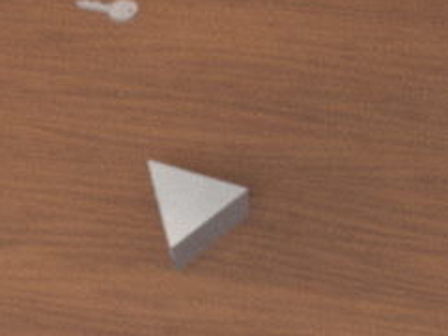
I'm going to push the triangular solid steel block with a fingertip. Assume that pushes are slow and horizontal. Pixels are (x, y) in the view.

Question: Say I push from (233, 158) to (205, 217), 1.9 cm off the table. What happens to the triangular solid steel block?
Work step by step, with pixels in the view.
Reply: In the view, it goes mostly down.
The center of mass is at (190, 211). Projected to the push's height, it's at (189, 206).
The push's line passes right of the center of mass.
Pushing down, right of the center of mass, turns it clockwise.
Answer: It slides, and turns clockwise by about 40° (seen from above).
